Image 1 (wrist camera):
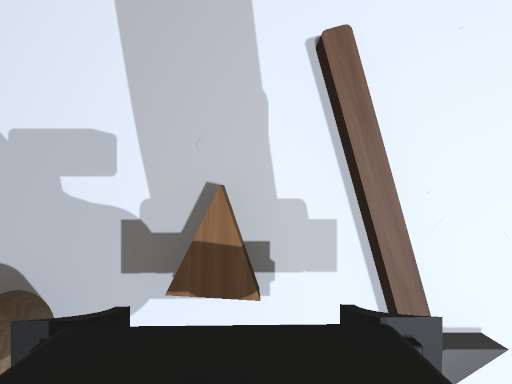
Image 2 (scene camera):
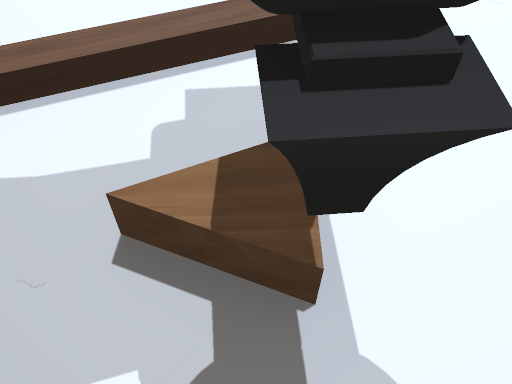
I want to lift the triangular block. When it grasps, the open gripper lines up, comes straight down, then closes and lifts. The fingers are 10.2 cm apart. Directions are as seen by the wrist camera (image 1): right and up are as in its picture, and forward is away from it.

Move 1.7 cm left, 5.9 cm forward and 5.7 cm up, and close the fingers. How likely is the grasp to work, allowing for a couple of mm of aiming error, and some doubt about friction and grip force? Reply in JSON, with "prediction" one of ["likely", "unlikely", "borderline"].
{"prediction": "likely"}

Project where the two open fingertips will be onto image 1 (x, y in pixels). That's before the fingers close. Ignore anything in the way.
(142, 198) and (291, 198)

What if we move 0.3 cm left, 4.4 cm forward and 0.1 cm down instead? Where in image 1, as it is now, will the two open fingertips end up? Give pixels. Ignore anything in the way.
(154, 291) and (314, 290)

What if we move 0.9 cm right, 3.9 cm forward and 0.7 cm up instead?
(171, 280) and (336, 279)

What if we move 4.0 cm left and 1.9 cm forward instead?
(71, 304) and (257, 302)

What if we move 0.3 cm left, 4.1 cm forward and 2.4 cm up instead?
(154, 251) and (317, 250)

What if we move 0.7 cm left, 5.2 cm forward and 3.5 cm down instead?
(153, 338) and (307, 336)

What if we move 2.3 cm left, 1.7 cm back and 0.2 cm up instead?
(59, 332) and (297, 329)

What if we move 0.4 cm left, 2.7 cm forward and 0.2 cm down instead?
(143, 301) and (319, 299)

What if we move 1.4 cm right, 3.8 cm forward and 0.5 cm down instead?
(179, 300) and (344, 299)
